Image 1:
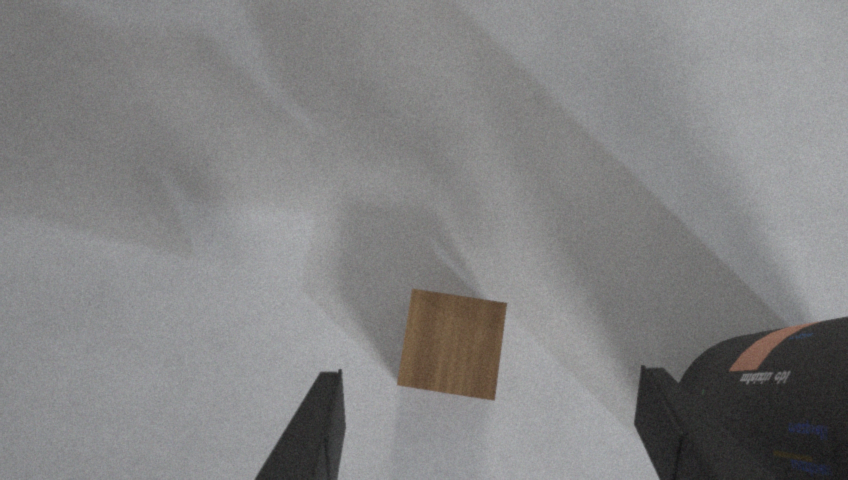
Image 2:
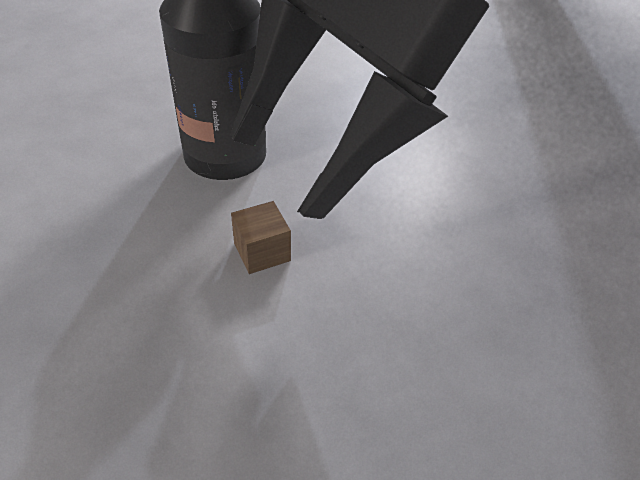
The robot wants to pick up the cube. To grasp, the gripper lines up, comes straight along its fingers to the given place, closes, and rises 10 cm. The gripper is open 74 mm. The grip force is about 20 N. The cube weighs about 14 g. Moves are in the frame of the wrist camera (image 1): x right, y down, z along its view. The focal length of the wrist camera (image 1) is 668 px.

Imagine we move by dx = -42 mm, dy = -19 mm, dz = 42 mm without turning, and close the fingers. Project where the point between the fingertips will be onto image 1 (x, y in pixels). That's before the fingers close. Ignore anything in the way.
(344, 303)

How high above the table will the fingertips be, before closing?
16 mm

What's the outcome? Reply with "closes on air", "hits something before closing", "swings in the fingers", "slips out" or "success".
hits something before closing

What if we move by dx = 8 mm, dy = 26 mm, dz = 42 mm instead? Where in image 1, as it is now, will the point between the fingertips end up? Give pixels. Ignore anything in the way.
(502, 447)
